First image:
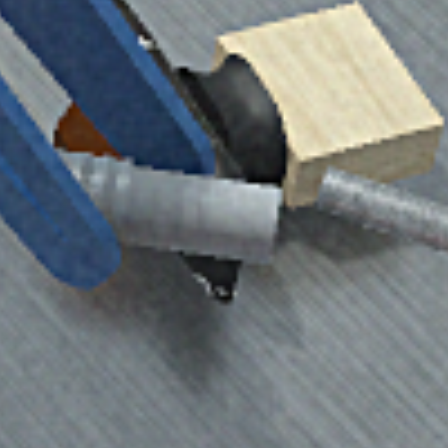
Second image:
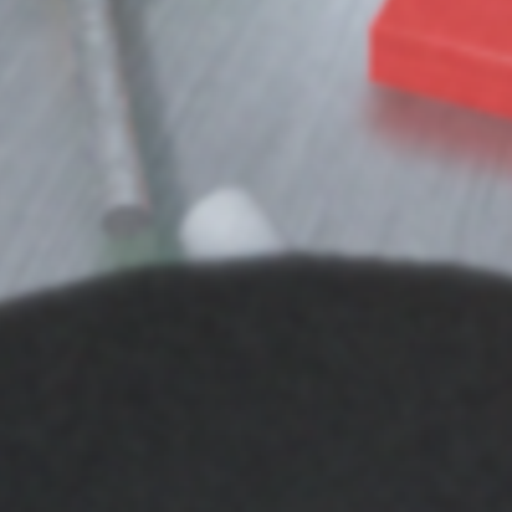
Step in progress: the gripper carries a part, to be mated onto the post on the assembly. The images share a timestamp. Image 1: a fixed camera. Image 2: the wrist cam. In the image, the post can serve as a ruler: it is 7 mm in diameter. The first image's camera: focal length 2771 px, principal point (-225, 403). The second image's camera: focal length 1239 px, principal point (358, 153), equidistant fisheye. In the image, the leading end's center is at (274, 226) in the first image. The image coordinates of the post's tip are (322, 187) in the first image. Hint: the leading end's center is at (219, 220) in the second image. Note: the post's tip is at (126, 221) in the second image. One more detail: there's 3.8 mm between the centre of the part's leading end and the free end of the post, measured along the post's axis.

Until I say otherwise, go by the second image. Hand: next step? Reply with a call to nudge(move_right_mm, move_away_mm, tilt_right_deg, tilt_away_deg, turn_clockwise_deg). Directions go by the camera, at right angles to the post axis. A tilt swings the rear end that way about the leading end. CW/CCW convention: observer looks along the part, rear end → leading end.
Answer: nudge(-12.2, 0.4, -16, 0, 0)
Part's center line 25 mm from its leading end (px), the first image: (114, 202)
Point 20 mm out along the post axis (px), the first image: (203, 146)
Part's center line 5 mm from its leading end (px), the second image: (236, 245)
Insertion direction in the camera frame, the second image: [-0.27, -0.71, 0.65]
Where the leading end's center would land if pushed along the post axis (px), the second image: (214, 199)
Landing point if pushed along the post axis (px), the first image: (298, 234)
